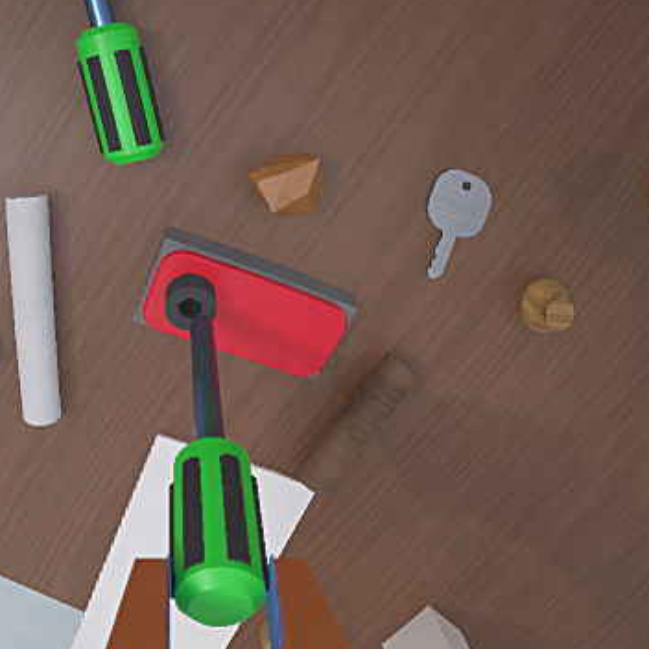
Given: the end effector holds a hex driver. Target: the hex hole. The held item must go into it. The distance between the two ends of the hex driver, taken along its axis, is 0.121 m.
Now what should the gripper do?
Tilt the hex driver's tail end 2° further from the camera, pivoting on its tip. Roll it 19° clockwise, as seen from its tail end. Shift the hex driver 4 mm to the left and 1 mm nearer to the camera. Then guide it straight in.
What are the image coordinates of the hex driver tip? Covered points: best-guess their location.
[201, 323]
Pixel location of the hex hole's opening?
[190, 309]
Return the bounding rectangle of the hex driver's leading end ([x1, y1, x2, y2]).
[191, 316, 210, 331]
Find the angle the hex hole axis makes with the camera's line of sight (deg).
30°
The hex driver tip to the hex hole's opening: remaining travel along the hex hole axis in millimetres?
8 mm
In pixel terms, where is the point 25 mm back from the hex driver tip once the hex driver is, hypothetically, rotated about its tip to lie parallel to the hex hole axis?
[201, 364]
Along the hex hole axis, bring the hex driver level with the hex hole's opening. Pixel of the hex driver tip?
[201, 311]
